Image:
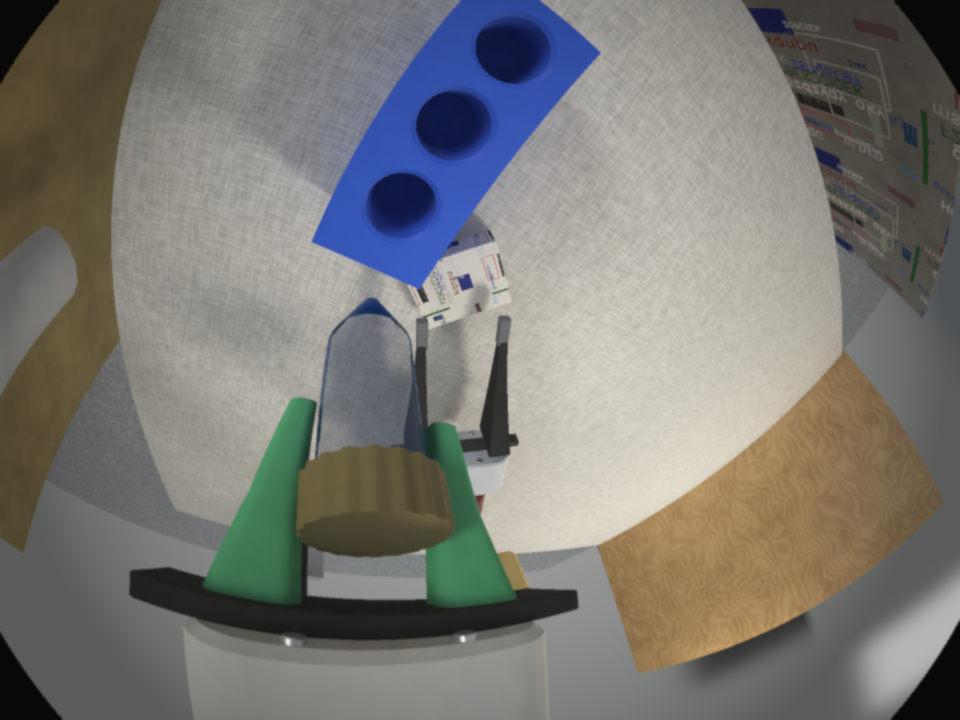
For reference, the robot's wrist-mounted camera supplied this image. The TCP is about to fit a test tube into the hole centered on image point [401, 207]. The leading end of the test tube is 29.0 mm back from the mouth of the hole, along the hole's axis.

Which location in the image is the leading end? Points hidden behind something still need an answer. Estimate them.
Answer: x=371, y=304
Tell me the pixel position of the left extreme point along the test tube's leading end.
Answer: x=362, y=304
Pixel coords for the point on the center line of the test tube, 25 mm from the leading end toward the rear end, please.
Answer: x=369, y=349
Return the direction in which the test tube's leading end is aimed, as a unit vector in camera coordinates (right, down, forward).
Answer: [-0.21, -0.69, 0.70]
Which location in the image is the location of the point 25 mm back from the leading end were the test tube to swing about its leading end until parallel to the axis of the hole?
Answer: x=366, y=348
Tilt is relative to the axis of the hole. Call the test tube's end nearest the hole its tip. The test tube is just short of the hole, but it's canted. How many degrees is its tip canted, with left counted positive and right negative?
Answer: +3°
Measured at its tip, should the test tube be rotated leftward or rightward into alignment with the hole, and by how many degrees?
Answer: Rightward, 3°
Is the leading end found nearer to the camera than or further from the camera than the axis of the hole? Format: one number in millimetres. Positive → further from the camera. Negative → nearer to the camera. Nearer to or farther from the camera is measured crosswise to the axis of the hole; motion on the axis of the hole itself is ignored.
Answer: +29.3
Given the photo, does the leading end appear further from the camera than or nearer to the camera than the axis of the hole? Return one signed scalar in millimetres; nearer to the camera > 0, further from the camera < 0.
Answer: -29.3
